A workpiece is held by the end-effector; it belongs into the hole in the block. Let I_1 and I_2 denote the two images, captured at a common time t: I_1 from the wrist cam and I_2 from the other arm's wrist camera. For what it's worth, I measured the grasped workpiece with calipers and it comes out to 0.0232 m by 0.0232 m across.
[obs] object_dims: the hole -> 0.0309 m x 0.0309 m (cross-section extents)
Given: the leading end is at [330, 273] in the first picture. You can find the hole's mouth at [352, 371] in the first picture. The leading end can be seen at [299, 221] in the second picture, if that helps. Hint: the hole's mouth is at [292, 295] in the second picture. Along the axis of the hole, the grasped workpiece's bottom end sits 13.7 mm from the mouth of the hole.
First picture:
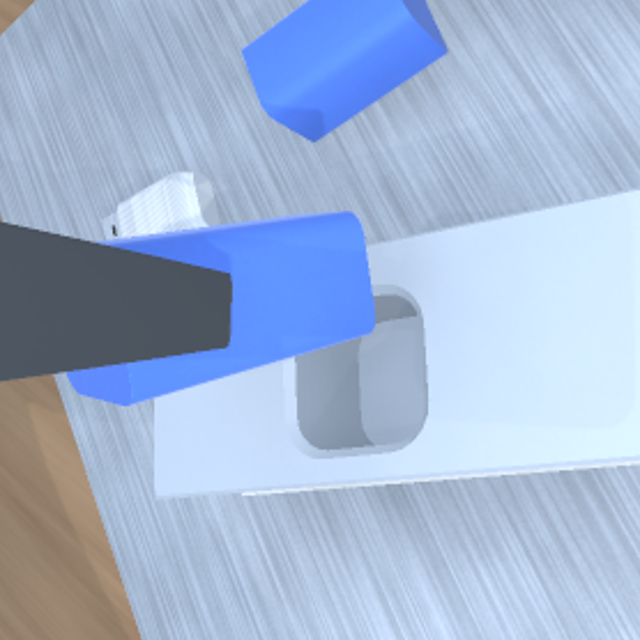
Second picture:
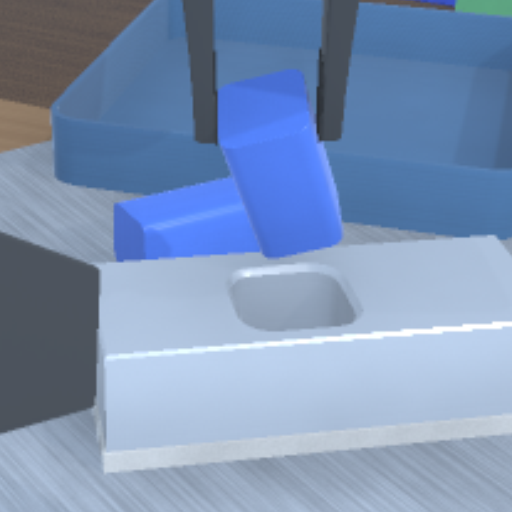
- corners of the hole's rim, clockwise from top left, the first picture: [288, 309], [413, 286], [423, 440], [292, 453]
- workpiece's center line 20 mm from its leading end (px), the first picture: [236, 293]
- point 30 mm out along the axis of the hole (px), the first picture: [251, 357]
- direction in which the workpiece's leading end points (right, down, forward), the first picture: [0.63, -0.22, 0.74]
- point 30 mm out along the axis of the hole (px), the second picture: [299, 196]
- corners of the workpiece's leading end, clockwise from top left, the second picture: [256, 199], [335, 181], [344, 243], [261, 261]
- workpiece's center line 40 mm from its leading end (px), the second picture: [265, 121]
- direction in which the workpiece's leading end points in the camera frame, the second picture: [0.28, 0.55, 0.78]
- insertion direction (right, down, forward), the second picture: [-0.01, 0.84, 0.55]
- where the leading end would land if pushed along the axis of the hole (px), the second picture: [296, 264]
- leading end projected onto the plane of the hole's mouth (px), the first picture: [369, 286]
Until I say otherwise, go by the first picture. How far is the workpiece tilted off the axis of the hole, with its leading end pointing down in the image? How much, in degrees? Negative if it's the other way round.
-23
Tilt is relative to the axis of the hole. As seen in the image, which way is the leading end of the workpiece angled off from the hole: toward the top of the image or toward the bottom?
top
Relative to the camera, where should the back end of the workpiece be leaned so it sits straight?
Toward the camera
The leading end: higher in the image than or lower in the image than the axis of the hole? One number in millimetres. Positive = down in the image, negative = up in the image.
-18
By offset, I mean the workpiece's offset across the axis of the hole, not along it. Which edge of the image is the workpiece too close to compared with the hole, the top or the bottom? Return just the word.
top
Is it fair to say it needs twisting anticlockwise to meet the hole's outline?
Yes
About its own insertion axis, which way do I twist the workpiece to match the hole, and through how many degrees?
Counterclockwise, through 11 degrees.
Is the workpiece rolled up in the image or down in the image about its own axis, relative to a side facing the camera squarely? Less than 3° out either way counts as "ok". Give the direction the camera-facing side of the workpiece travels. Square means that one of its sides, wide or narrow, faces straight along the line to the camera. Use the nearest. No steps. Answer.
down
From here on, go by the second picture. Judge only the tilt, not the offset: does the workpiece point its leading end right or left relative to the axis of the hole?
right
